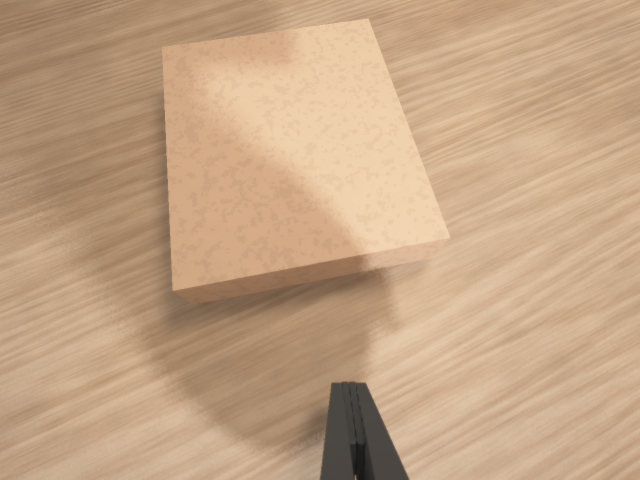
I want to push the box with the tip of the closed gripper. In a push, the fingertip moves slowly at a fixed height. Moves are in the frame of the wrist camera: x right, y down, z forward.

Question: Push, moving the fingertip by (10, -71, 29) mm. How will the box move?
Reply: It slides, and turns counterclockwise by about 15° (seen from above).
